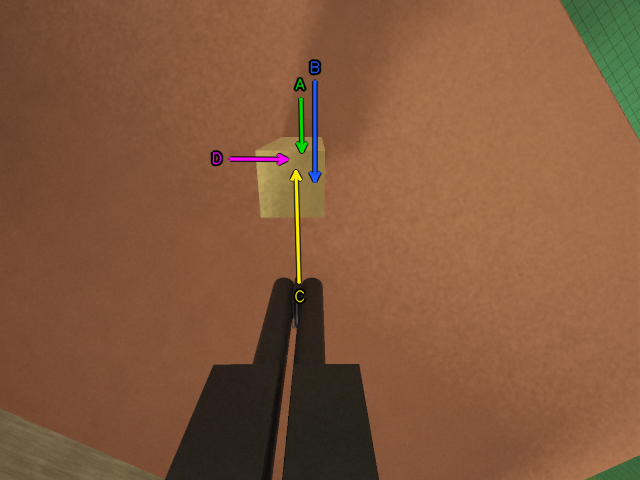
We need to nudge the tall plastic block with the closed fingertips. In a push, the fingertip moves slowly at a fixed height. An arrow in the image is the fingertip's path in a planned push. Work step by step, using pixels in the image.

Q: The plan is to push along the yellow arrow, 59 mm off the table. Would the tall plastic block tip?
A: Center of mass: (298, 167)
Path: (299, 282) to (295, 171)
The push is 59 mm up, and the edge of the base is 13 mm past the center of mass.
Tipping takes table friction over about 0.2, and most tables have more.
Answer: Yes.
